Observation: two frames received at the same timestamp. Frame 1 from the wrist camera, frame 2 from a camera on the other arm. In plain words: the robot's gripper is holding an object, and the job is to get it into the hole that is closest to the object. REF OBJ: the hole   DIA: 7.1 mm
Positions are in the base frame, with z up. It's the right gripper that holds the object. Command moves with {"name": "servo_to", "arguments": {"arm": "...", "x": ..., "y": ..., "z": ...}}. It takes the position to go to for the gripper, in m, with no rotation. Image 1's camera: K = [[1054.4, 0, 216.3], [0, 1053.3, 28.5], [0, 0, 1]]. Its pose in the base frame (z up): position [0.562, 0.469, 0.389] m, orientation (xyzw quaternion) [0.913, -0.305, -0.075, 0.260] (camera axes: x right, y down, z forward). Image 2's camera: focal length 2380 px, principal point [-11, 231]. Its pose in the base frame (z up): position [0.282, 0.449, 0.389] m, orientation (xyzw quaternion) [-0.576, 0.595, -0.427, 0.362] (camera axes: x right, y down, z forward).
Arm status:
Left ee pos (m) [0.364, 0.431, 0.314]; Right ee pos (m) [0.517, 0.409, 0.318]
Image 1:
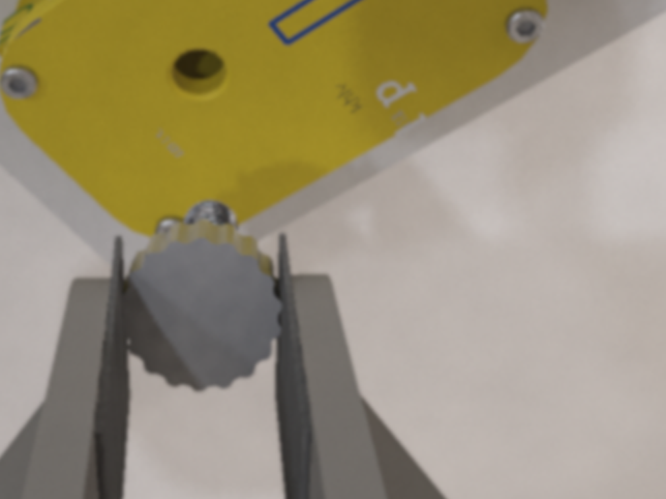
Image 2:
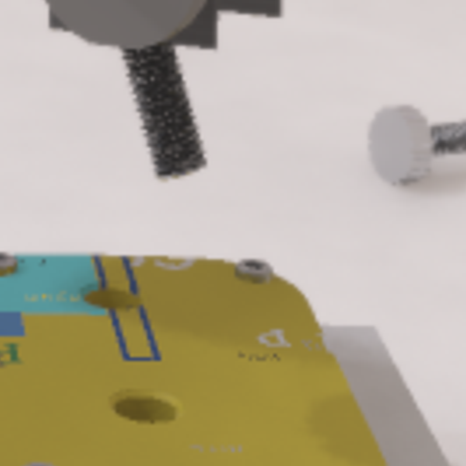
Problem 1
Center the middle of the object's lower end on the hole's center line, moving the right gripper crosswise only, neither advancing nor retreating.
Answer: {"name": "servo_to", "arguments": {"arm": "right", "x": 0.517, "y": 0.410, "z": 0.318}}
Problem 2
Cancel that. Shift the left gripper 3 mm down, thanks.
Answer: {"name": "servo_to", "arguments": {"arm": "left", "x": 0.364, "y": 0.431, "z": 0.311}}
